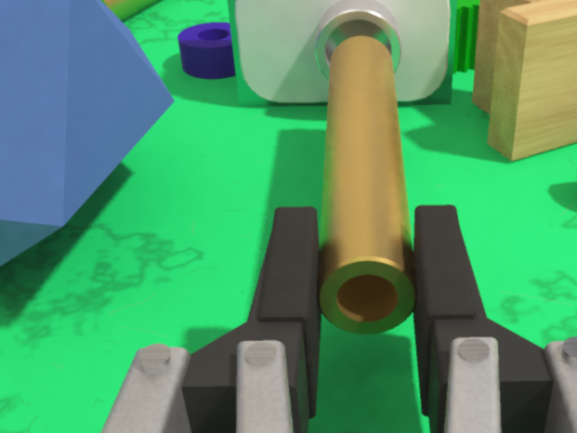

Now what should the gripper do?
Move the held pipe 0.9 mm left. Then slide it straight in.
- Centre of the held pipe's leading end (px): (361, 66)
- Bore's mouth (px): (358, 52)
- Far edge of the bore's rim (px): (358, 83)
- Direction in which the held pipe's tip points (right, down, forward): [-0.03, -0.59, 0.81]

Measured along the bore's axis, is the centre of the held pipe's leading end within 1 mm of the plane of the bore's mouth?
No
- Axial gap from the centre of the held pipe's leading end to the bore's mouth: 10.4 mm
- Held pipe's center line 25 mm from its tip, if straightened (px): (361, 103)
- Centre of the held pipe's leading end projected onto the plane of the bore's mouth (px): (361, 52)
